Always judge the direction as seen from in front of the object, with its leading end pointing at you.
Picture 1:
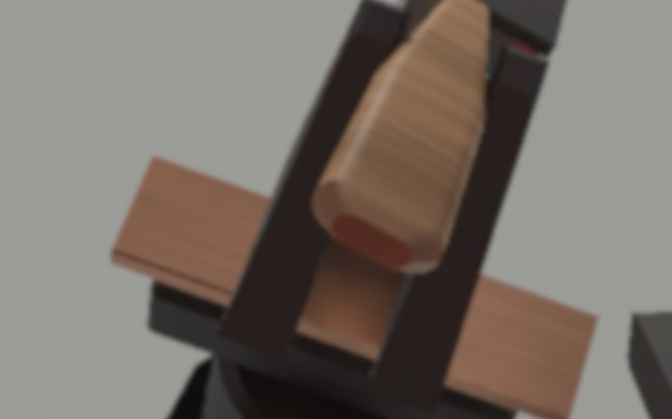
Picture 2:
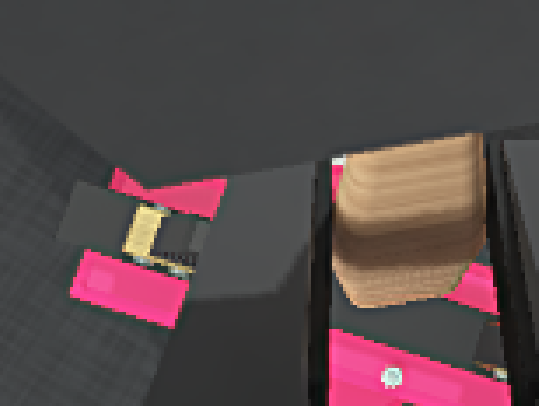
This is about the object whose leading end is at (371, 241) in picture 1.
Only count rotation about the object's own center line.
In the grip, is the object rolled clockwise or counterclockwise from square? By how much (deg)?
9 degrees clockwise
